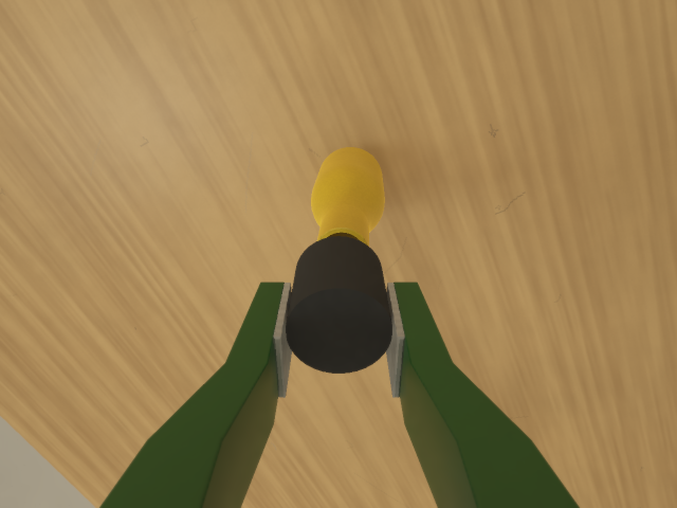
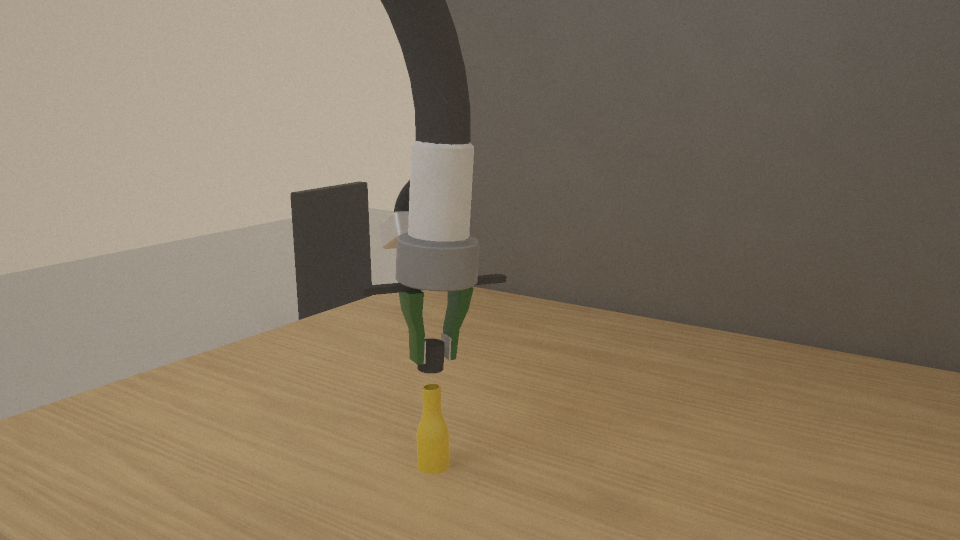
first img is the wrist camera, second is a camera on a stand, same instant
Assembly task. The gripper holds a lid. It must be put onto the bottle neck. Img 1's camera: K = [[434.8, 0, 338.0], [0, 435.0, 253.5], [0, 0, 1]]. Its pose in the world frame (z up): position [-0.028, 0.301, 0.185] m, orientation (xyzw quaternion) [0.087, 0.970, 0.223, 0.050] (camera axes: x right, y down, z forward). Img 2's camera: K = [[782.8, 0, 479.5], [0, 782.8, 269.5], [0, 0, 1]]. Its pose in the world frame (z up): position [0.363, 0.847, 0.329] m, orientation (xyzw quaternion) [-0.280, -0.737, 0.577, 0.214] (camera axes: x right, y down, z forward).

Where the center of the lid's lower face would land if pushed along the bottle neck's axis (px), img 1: [342, 248]
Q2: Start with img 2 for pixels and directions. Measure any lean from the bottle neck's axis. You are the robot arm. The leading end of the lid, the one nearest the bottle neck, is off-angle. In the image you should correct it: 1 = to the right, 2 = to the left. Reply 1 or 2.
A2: 1
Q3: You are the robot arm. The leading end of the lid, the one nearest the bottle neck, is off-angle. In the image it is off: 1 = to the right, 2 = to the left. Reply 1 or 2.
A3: 2
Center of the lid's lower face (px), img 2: [430, 368]
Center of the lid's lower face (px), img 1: [338, 274]
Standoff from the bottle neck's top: 0.0157 m
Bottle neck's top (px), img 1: [341, 253]
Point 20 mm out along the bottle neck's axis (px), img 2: [431, 364]
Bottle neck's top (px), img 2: [431, 386]
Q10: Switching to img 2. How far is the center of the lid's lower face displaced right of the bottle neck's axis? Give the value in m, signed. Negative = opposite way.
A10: -0.0007
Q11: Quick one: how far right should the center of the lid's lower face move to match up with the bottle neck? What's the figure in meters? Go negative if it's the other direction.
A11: 0.0007
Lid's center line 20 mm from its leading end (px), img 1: [339, 323]
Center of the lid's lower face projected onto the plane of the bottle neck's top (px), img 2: [430, 386]
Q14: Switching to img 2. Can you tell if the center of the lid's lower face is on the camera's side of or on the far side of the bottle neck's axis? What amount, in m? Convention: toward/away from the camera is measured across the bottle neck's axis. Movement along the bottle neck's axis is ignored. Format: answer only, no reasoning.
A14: Far side, 0.0014 m
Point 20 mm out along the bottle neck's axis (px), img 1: [337, 288]
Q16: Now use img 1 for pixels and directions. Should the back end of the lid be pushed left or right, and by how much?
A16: Left, 3°
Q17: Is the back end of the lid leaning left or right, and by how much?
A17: Right, 3°
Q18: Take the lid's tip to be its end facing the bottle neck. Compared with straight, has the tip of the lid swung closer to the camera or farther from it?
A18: closer
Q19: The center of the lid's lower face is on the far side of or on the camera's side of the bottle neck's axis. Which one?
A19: Camera's side
